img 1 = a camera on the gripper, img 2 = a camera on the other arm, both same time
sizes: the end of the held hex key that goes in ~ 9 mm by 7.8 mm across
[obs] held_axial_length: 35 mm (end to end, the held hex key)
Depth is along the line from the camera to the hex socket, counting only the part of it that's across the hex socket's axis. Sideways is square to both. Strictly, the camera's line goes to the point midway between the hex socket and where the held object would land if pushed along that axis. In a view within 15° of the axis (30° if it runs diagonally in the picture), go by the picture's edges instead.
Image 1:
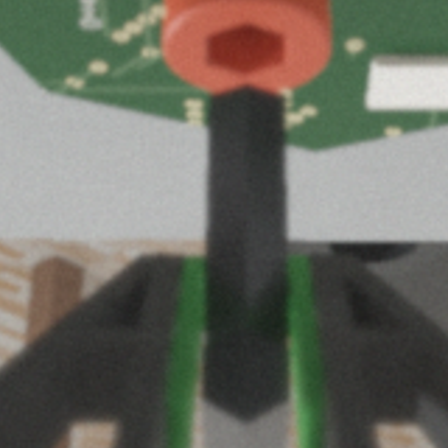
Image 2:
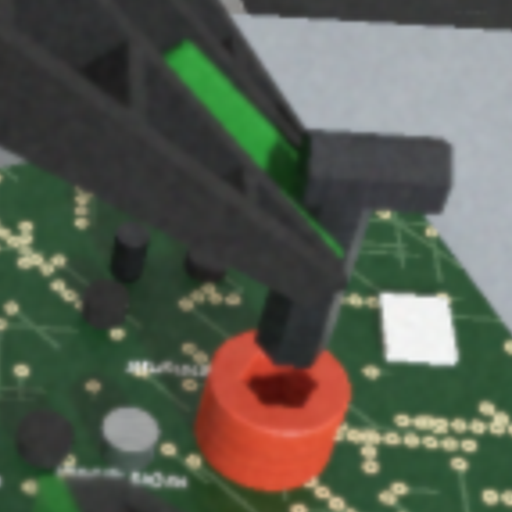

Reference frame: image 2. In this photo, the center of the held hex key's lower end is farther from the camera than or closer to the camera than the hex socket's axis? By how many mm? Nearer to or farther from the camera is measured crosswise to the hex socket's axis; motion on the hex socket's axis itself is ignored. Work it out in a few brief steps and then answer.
Image 2: tip at [289, 346], hex socket at [279, 379]
Image 1: tip at [247, 103], hex socket at [246, 51]
Let g be the gap along the axis, d the offset away from image 2's camera, and s the offset to the right in image 2
s ≈ -0.1 mm
In image 2 it looks 4.3 mm out along the axis: 0.66 g + 0.75 d = 4.3
In image 1 it looks 0.1 mm across the axis (right is positive): 0.96 d - 0.28 s = 0.1
Solving: g = 6.4 mm, d = 0.1 mm
Answer: 0.1 mm farther
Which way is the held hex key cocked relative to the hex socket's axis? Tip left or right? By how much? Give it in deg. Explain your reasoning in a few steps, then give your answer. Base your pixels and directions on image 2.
Tip at [289, 346]
30 mm back along its center line: [342, 173]
If it were straight, that would be at [343, 174]
The difference has a component of 0.6 px left
At about 9.27 px/mm, that's 0.6 / 9.27 = 0.1 mm
Its rear end leans asin(0.1 / 30) = 0° that way
Answer: 0 degrees
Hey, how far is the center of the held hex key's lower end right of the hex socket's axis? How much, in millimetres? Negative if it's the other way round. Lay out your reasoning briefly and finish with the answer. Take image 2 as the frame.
Tip at [289, 346], hex socket at [279, 379]
Gap along the axis ≈ 6.5 mm
Pushed straight in, it lands at [279, 379]
Its miss has a component of 0.5 px left
Scale that way ≈ 8.18 px/mm
Offset = 0.5 / 8.18 = 0.1 mm
Answer: -0.1
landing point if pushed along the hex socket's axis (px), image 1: [247, 51]
